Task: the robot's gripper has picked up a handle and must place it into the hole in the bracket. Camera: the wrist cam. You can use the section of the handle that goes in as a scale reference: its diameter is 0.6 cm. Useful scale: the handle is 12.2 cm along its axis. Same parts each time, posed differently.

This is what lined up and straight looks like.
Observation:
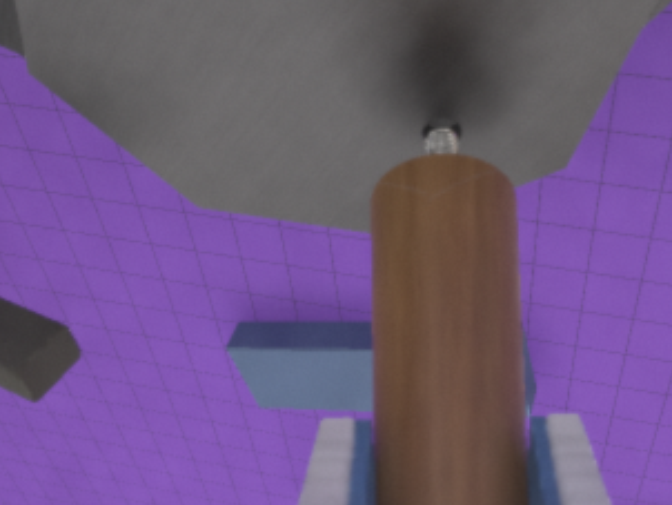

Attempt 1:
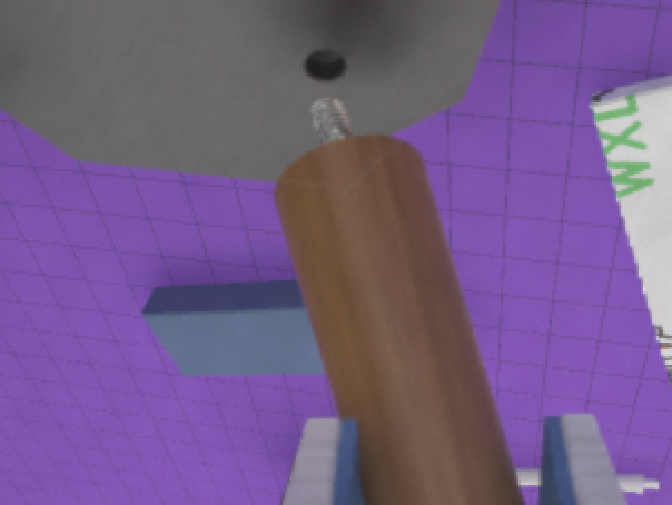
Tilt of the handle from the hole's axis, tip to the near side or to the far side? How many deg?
Near side, 6.6°
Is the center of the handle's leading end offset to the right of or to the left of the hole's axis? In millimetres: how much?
Right, 0.1 mm
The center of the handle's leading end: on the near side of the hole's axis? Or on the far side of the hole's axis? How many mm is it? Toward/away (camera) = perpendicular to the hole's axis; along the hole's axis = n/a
Far side, 1.6 mm
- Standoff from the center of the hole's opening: 8.0 mm

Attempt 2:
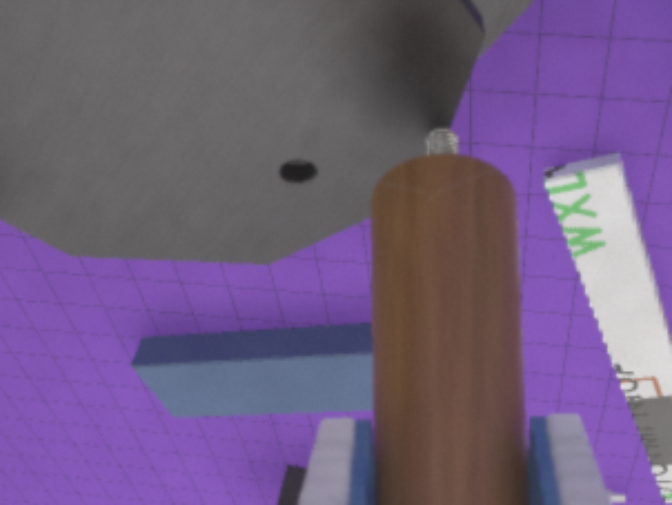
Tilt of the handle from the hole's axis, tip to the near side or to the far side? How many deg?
Far side, 4.1°
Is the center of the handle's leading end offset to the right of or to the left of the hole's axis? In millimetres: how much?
Right, 28.3 mm
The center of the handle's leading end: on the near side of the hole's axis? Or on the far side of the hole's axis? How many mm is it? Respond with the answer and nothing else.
Near side, 6.8 mm
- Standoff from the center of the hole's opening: 0.9 mm

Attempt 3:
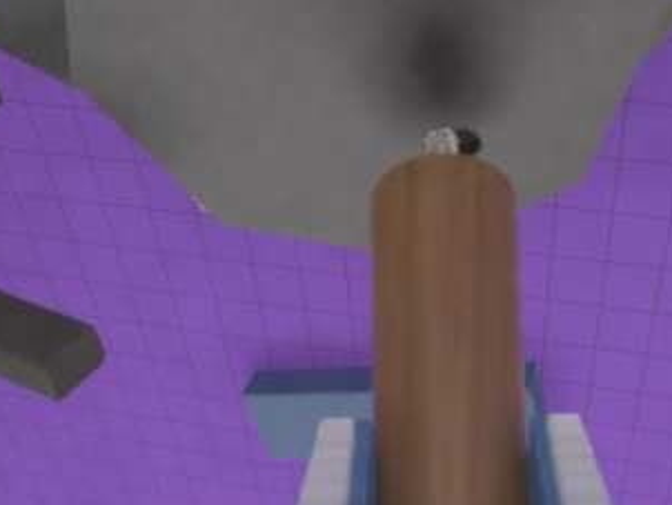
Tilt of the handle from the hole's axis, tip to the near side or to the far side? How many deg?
Near side, 8.1°
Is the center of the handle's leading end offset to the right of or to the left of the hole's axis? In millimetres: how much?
Left, 3.9 mm
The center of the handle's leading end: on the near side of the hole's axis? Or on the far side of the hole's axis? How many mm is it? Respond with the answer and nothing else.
Near side, 6.1 mm
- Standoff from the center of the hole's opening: 5.7 mm

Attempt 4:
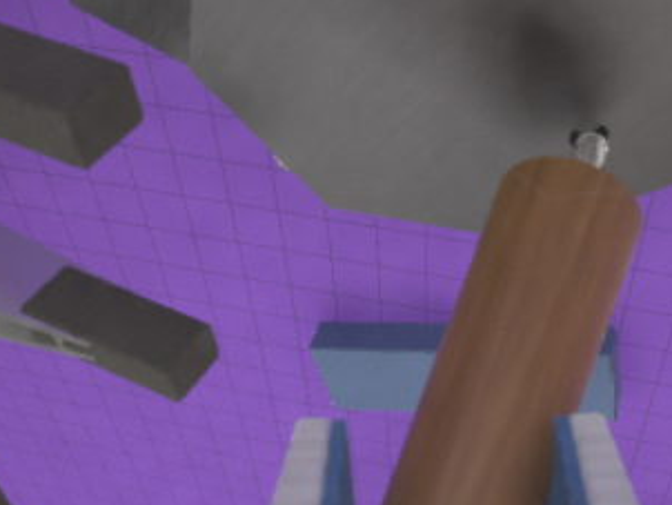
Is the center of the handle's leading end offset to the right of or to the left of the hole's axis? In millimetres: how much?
Right, 0.5 mm
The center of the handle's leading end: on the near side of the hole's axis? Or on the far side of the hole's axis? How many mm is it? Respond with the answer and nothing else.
Near side, 2.9 mm
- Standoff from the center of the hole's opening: 4.5 mm

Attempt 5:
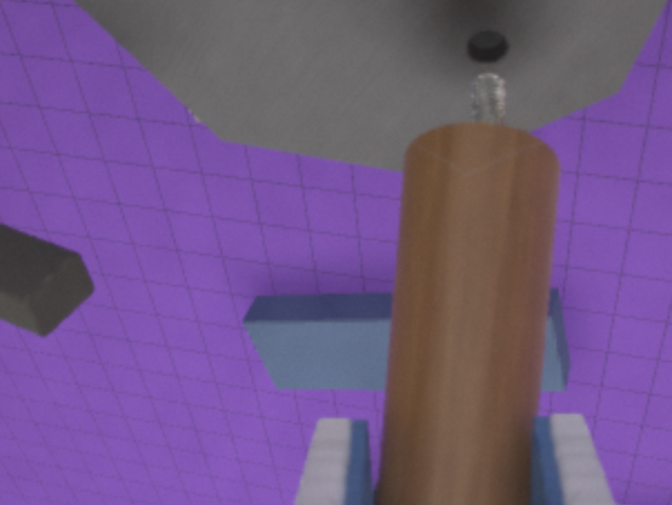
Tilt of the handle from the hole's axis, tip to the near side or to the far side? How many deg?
Near side, 14.6°
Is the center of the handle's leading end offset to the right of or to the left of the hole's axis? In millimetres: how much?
Left, 0.1 mm
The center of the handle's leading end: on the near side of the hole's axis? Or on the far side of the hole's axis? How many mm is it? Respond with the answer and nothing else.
Far side, 1.4 mm
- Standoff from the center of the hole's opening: 7.4 mm

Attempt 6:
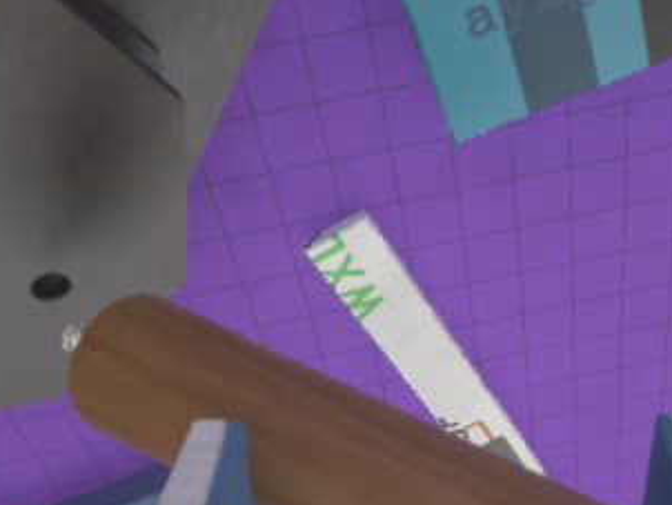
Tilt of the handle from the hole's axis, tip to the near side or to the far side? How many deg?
Far side, 15.6°
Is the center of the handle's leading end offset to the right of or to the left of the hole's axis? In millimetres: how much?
Right, 1.6 mm
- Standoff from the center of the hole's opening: 14.8 mm

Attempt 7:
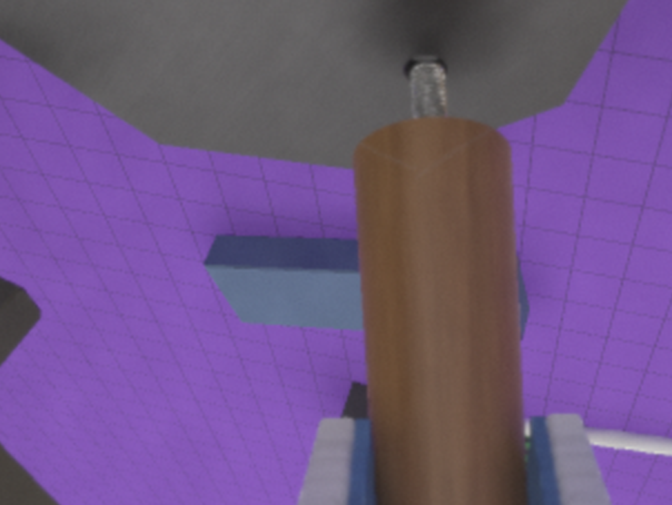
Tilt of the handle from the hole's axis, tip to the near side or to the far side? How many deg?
Near side, 5.4°
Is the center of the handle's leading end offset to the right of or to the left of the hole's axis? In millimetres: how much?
Right, 0.4 mm
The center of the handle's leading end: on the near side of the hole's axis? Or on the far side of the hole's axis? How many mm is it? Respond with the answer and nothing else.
Near side, 0.1 mm
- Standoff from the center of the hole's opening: 0.4 mm
